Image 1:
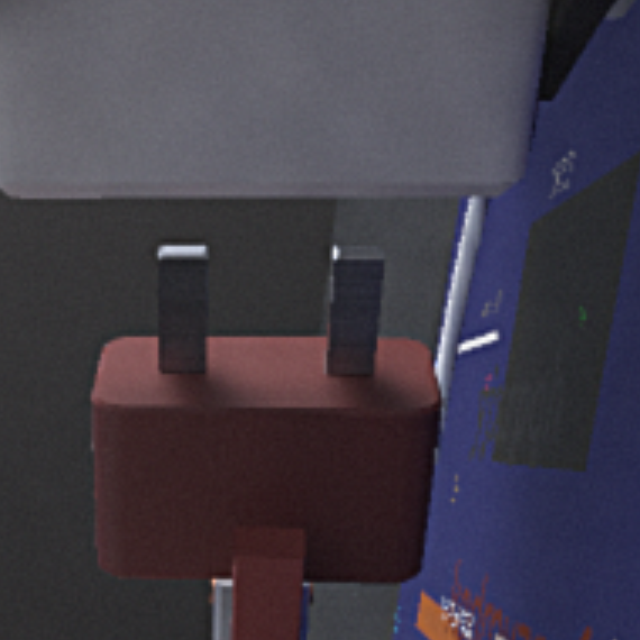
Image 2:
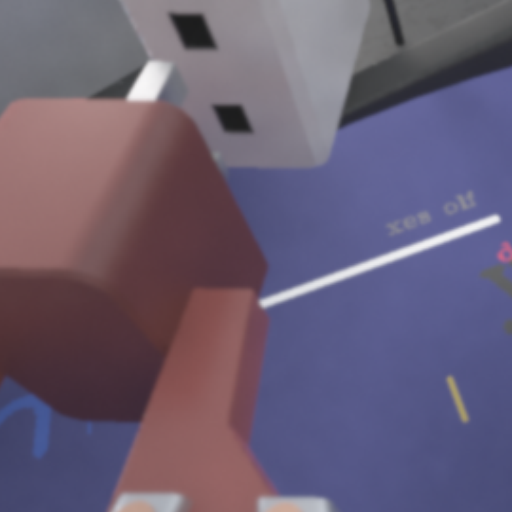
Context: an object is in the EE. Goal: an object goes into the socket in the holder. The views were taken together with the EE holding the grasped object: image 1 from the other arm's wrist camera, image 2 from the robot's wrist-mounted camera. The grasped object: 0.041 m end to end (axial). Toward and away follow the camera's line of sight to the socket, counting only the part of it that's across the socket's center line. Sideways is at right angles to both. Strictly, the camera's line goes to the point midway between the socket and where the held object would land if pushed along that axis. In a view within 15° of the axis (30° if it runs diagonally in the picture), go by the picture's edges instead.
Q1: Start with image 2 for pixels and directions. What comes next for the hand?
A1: It's lined up and straight, so slide it straight in.

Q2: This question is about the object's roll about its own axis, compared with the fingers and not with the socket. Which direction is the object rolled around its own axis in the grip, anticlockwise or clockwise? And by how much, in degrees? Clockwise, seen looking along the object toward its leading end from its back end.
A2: 0°
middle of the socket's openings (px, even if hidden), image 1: (274, 165)
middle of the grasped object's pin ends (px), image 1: (270, 250)
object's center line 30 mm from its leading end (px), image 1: (261, 466)
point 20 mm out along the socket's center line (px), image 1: (267, 324)
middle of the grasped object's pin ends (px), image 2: (194, 120)
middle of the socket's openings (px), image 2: (214, 78)
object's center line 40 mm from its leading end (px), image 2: (84, 351)
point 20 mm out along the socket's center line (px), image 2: (173, 165)
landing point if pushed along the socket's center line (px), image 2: (214, 78)
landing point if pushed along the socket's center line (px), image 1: (274, 165)

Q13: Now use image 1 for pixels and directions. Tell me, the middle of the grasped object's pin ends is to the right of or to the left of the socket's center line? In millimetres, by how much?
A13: 0.0 mm
